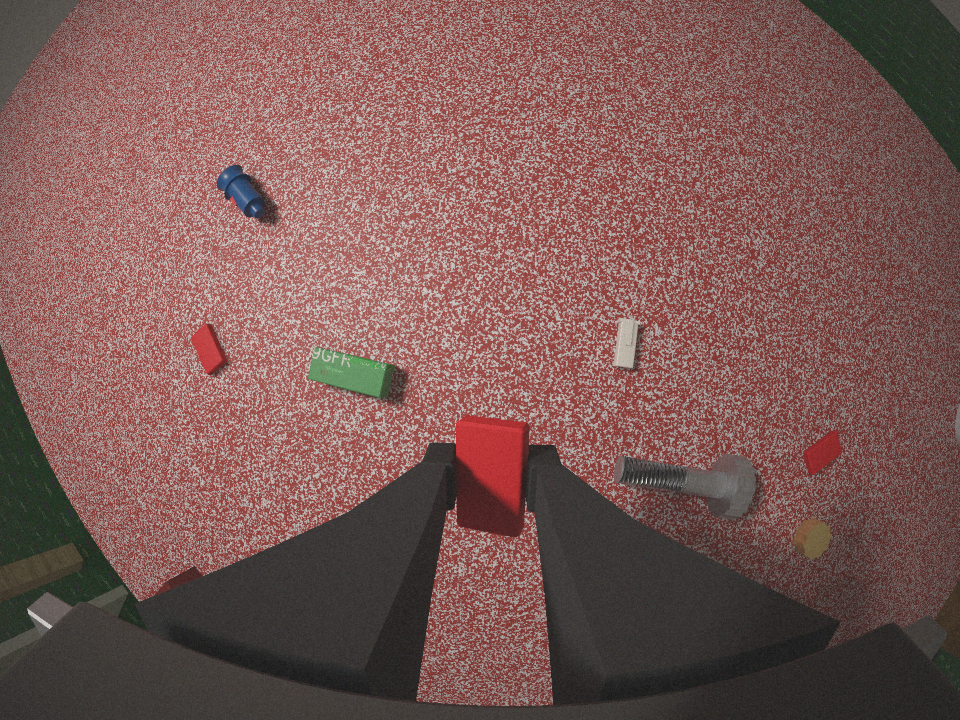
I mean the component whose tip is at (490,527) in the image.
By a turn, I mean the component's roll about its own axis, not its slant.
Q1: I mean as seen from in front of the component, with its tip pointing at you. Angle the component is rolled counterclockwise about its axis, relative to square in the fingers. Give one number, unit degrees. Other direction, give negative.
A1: 18

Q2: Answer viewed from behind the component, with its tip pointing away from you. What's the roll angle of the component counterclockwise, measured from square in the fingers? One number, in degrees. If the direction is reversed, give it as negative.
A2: -18

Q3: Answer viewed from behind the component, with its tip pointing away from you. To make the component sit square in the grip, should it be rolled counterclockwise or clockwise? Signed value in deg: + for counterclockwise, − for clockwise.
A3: 18
